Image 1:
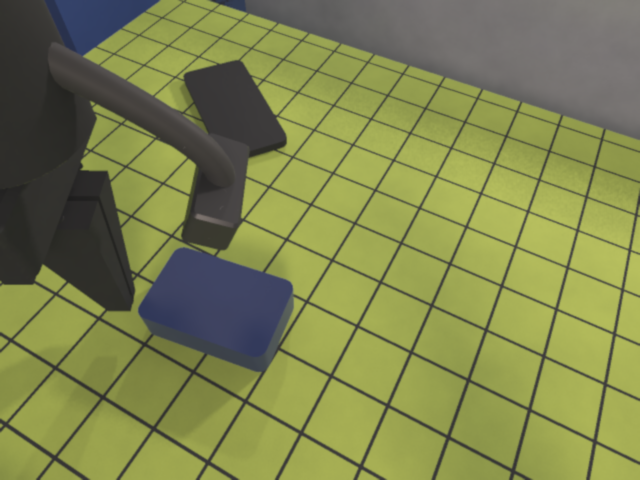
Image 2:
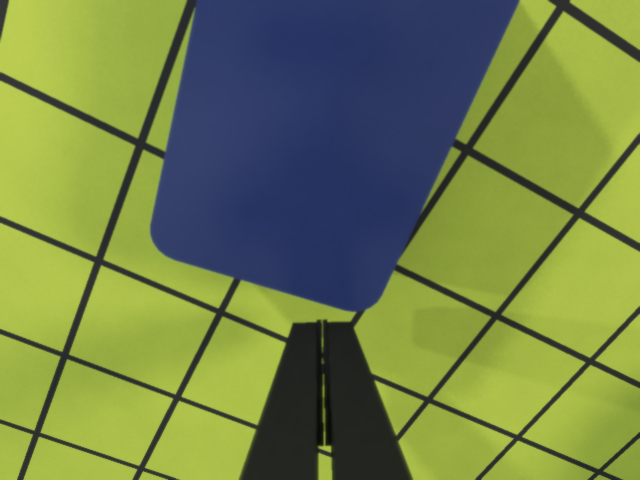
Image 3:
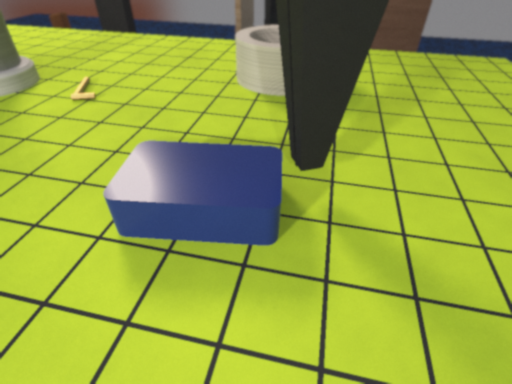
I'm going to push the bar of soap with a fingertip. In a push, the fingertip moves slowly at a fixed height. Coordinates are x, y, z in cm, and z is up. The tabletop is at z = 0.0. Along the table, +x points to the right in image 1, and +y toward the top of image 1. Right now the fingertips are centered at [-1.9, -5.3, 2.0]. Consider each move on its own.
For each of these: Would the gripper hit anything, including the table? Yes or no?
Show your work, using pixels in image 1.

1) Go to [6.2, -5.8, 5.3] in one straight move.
Path of the gripper's tip: [123, 302] to [233, 286]
Height above the table: 2.0 cm to 5.3 cm
After 0.7 cm, a finger hits the bar of soap at [138, 308].
Answer: Yes

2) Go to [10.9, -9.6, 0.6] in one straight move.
Path of the gripper's tip: [123, 302] to [308, 371]
Height above the table: 2.0 cm to 0.6 cm
After 0.6 cm, a finger hits the bar of soap at [138, 308].
Answer: Yes

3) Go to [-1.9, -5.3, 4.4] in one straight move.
Path of the gripper's tip: [123, 302] to [111, 284]
Height above the table: 2.0 cm to 4.4 cm
Nothing is in the way.
Answer: No

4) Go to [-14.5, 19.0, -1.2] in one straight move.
Path of the gripper's tip: [123, 302] to [65, 105]
Height above the table: 2.0 cm to -1.2 cm
After 17.4 cm, a finger hits the table at [89, 162].
Answer: Yes
